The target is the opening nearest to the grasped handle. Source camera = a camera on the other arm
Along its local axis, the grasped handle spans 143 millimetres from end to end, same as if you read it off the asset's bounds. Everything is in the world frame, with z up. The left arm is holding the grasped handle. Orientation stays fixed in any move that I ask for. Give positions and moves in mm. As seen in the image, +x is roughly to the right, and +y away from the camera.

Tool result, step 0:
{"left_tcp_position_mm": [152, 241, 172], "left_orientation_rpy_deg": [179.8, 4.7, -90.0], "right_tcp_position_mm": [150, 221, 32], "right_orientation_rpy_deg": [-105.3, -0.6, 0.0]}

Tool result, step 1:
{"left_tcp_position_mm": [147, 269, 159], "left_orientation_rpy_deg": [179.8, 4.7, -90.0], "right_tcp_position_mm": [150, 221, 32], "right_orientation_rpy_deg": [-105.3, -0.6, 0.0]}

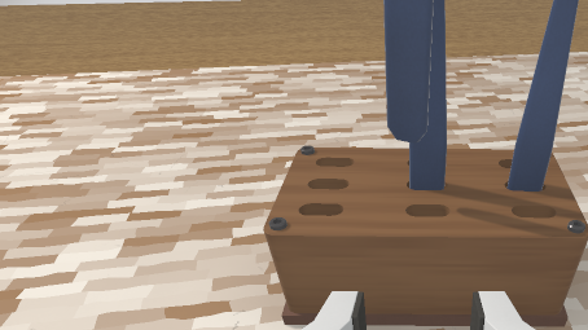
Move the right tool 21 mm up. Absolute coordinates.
[150, 221, 53]
